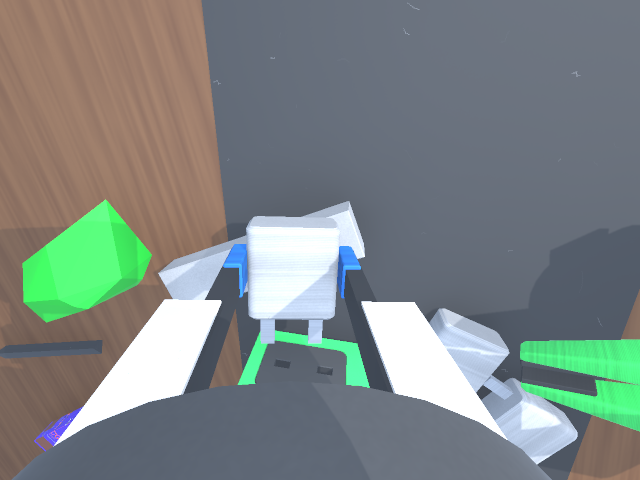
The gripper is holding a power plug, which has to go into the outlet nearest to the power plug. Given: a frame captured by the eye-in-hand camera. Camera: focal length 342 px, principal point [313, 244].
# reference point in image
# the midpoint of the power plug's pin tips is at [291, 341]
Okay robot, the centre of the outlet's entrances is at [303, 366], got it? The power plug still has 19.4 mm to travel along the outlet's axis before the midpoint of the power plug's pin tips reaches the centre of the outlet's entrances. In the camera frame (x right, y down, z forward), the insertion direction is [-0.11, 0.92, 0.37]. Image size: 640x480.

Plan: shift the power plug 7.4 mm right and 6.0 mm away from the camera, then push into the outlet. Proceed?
No. Swing the power plug's back end 4.1° right and 3.0° toward the camera, pivoting on its tip. Turn it 8.7° clockwise, as seen from its back end. Then make that move, and guide it straight in.
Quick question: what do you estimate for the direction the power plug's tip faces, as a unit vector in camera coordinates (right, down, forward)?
[-0.04, 0.95, 0.32]
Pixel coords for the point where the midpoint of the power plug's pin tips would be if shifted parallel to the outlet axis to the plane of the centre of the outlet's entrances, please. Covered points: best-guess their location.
[288, 373]
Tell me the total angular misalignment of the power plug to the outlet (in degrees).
5.1°
